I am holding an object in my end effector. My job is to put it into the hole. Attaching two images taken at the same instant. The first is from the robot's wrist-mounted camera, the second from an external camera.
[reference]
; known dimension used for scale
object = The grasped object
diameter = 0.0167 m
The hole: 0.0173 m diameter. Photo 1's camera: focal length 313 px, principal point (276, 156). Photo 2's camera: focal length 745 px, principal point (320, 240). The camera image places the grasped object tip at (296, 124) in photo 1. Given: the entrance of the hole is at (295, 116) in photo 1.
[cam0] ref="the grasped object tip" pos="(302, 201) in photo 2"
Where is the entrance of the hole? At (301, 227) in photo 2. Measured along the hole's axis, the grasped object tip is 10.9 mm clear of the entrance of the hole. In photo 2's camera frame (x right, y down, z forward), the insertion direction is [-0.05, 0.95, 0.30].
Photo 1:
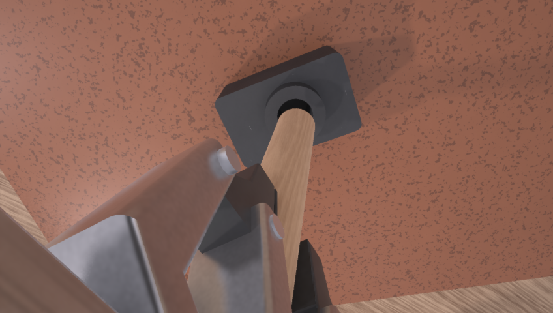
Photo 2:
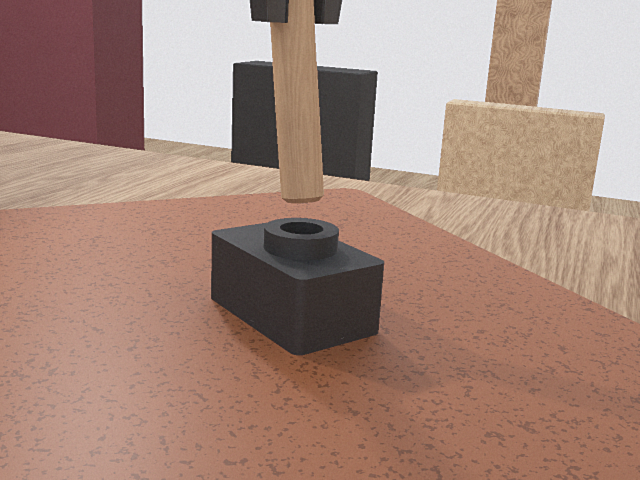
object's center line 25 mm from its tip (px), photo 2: (299, 136)
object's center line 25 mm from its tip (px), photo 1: (289, 150)
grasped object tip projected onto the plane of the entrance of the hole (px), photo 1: (295, 116)
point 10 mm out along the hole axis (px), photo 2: (302, 203)
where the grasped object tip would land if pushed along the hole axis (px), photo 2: (301, 228)
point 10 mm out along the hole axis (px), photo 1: (296, 123)

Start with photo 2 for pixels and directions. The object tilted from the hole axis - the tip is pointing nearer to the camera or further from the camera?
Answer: nearer

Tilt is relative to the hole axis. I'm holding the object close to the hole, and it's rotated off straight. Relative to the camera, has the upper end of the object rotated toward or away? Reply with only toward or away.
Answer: away

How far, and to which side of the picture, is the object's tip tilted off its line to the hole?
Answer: 6° to the right

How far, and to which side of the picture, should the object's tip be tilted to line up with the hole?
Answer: 6° to the left
